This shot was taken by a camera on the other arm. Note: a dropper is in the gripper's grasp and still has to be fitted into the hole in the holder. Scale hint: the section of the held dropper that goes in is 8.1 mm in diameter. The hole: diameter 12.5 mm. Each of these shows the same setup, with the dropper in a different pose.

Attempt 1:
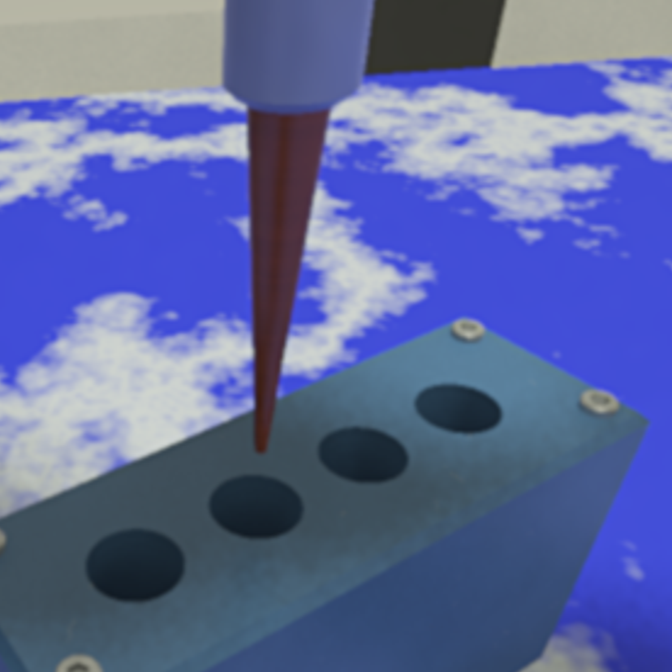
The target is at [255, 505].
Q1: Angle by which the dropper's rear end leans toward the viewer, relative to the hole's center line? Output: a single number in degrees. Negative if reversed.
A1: 0

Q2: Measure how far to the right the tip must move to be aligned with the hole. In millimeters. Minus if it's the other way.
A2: 0

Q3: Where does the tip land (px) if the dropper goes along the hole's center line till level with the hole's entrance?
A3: [255, 505]

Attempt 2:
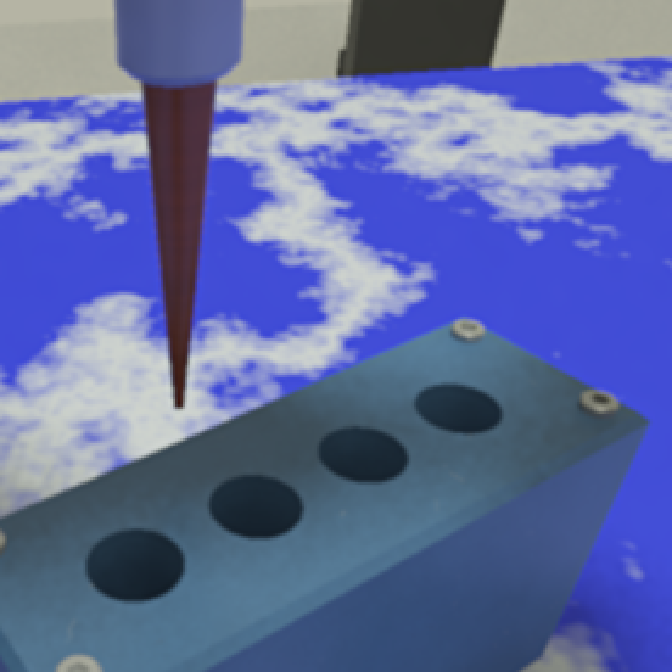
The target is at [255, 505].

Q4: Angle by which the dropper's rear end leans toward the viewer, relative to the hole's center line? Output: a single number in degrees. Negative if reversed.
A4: 0

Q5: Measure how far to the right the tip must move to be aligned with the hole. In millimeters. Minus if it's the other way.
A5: 11

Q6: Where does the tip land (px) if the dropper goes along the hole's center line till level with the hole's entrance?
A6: [179, 459]

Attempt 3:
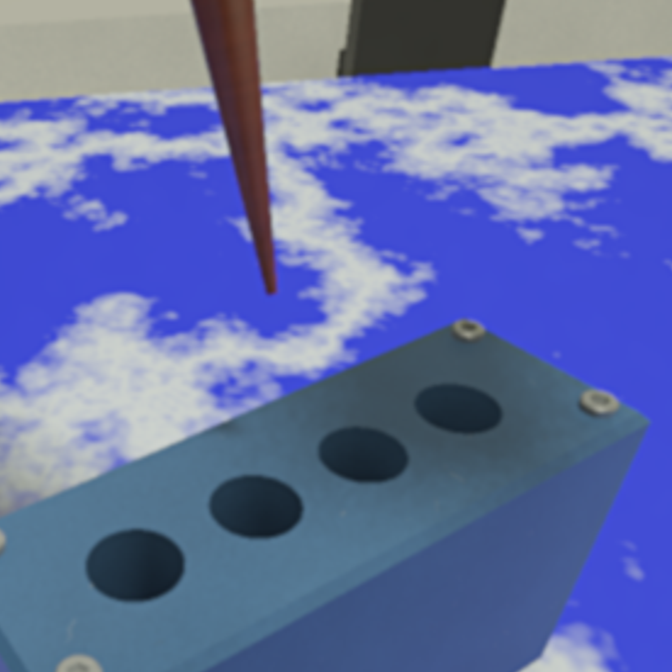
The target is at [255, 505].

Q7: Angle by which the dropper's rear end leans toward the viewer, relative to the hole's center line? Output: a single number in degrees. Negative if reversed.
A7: -6

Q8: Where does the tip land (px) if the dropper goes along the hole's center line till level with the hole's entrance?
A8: [260, 437]

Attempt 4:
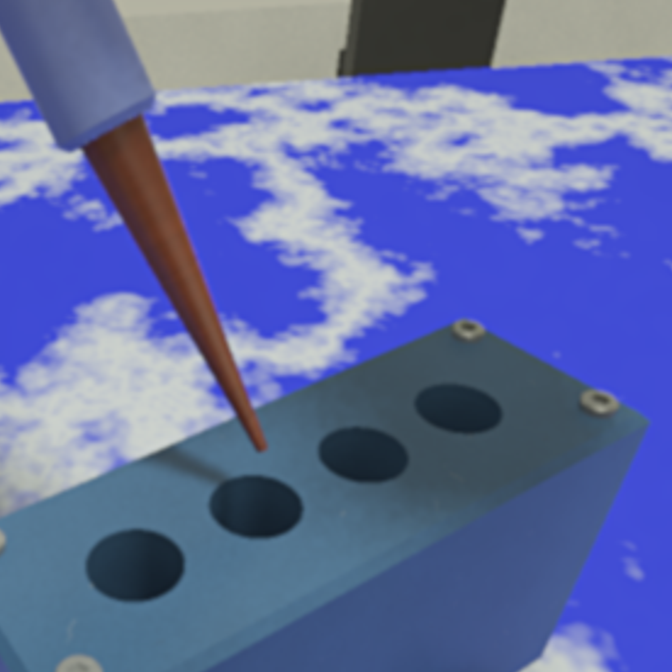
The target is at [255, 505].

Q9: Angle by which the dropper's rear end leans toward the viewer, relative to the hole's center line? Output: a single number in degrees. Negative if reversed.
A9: -17

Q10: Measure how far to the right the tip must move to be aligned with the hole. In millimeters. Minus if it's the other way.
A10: 0

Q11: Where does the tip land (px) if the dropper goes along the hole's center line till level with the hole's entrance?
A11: [258, 493]

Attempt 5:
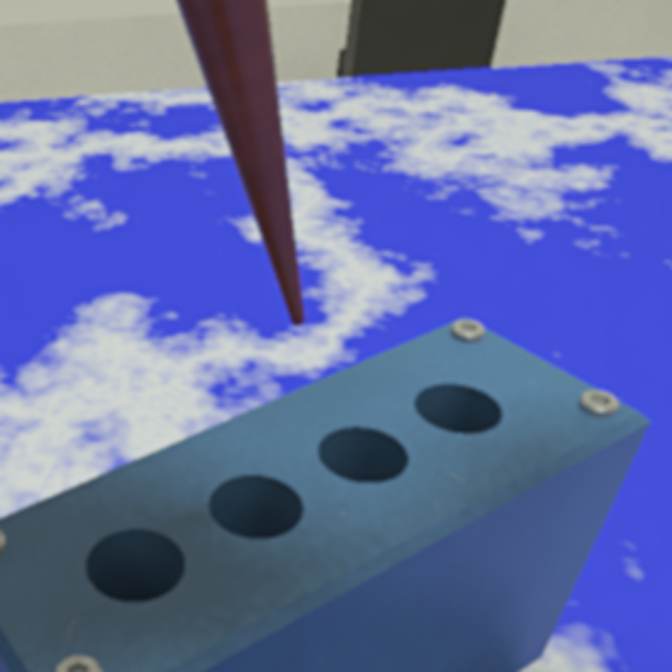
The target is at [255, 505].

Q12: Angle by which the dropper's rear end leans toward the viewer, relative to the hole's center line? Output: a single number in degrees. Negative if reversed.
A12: 12

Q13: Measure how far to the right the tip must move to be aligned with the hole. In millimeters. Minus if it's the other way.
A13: -3

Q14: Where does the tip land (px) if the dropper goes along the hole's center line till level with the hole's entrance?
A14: [278, 511]

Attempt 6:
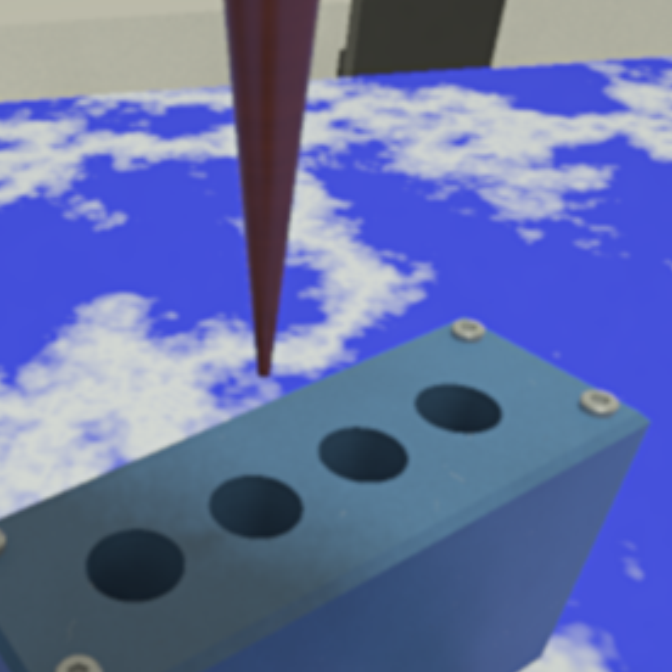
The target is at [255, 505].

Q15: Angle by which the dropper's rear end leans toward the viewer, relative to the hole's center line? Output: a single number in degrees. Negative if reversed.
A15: 7

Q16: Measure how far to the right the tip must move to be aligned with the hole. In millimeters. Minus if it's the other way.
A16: 0

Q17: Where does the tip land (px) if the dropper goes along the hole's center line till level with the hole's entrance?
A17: [250, 538]

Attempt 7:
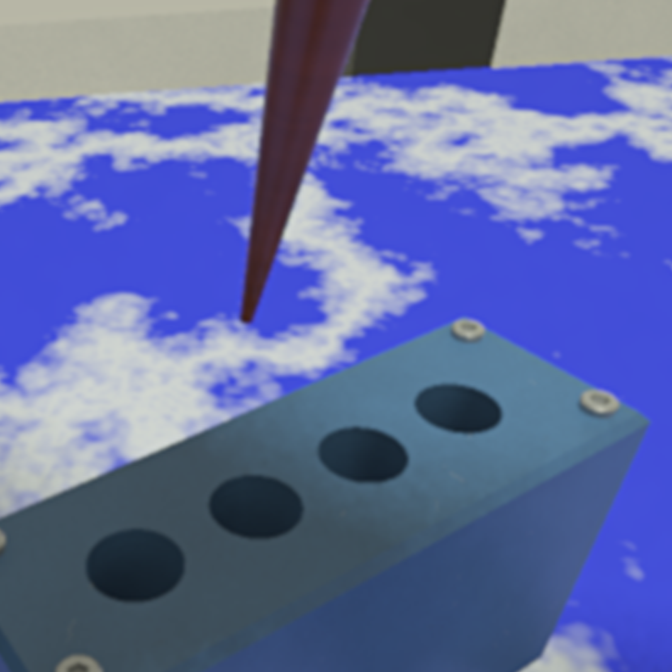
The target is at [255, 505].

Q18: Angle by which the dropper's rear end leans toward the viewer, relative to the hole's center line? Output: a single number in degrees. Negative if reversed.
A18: 15

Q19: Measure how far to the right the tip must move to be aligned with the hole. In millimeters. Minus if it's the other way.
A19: 3

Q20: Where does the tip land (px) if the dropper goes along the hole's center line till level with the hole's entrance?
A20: [234, 521]

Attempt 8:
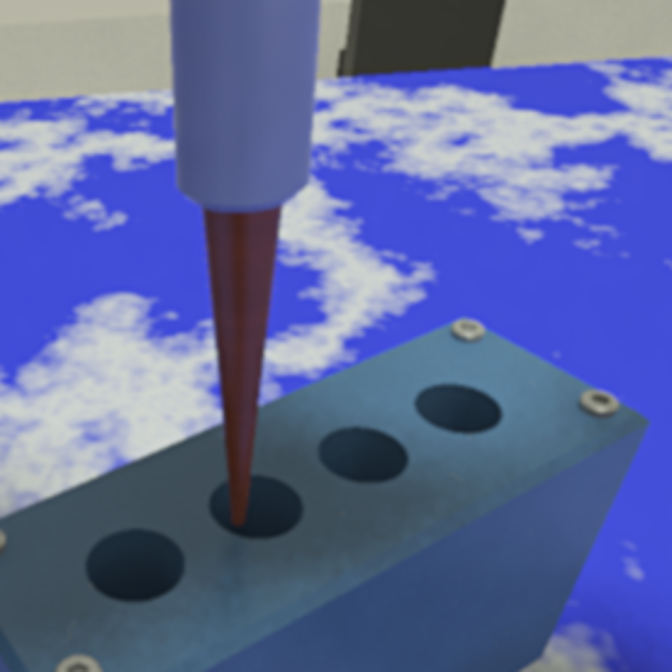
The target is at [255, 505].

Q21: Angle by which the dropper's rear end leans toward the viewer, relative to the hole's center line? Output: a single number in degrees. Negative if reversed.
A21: -2

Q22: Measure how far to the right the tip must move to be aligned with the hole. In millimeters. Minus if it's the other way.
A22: 2

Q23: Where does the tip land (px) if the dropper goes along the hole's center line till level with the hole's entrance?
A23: [237, 531]
